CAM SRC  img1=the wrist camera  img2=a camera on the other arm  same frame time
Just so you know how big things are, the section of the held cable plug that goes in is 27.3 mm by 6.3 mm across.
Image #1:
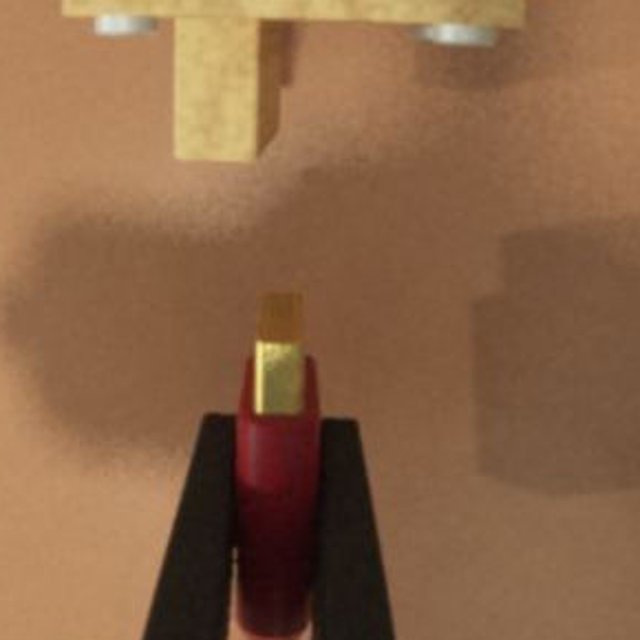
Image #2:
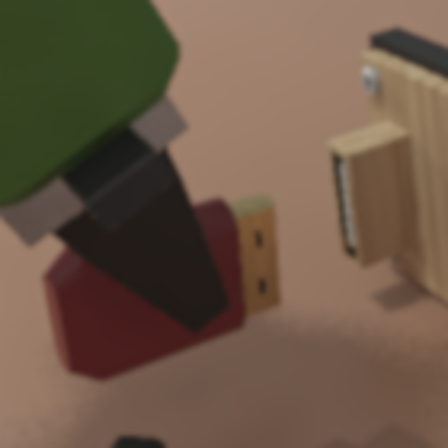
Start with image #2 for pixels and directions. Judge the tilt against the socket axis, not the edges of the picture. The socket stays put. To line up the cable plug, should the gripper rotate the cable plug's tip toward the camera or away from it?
Rotate the tip 3° toward the camera.
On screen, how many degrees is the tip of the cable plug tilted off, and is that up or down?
2°, down
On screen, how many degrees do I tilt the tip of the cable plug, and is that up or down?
2°, up
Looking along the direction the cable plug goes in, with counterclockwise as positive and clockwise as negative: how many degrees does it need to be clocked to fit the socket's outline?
4°
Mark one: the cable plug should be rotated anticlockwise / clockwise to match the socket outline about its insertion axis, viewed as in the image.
anticlockwise
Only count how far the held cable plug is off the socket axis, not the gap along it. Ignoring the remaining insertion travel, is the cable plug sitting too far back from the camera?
No.
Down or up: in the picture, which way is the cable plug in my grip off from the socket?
down
